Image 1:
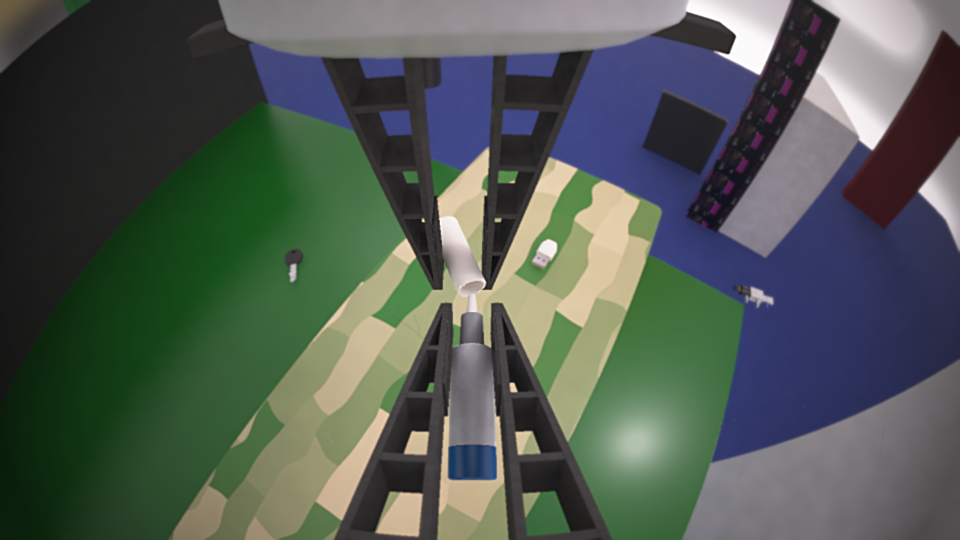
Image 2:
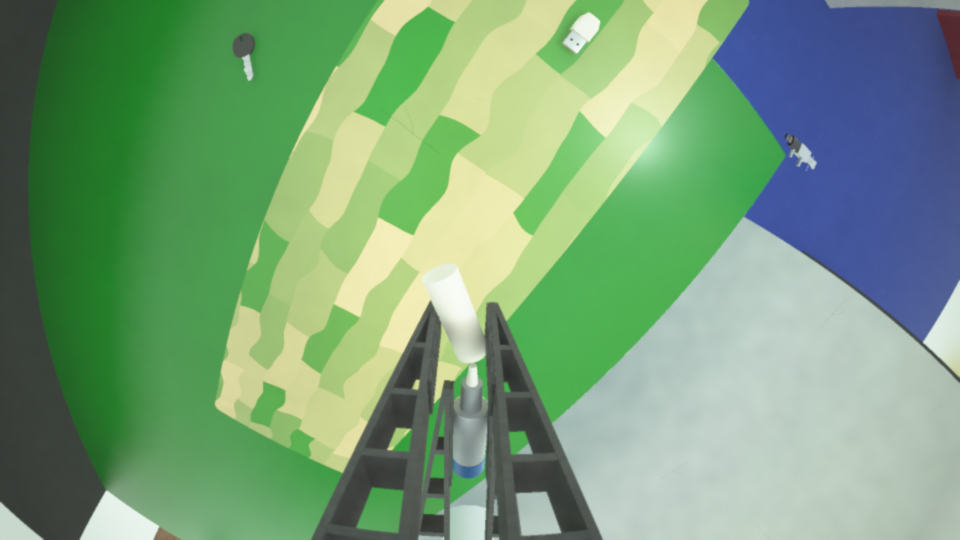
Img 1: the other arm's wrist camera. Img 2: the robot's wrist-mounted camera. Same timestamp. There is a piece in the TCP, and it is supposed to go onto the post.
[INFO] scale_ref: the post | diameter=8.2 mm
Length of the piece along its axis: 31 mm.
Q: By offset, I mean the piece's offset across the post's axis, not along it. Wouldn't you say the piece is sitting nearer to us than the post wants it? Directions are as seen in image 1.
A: No

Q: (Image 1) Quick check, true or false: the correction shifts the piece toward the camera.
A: True

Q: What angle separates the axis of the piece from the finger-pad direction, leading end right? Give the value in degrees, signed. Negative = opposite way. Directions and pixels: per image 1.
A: 21

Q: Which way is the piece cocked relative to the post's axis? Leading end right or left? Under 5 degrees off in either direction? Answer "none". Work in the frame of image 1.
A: right

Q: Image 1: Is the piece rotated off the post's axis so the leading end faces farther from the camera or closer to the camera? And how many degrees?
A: closer, 1 degree
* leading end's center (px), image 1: (471, 288)
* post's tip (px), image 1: (471, 295)
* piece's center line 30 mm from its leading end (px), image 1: (445, 228)
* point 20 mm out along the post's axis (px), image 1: (471, 249)
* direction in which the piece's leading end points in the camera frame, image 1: [0.36, 0.78, -0.51]
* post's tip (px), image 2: (472, 365)
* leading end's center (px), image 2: (473, 352)
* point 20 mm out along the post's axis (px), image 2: (475, 316)
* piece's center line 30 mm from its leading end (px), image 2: (440, 276)
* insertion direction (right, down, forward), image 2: [-0.05, 0.89, 0.45]
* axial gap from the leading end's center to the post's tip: 4 mm
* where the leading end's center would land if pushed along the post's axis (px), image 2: (472, 361)
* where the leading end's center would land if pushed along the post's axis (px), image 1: (471, 298)
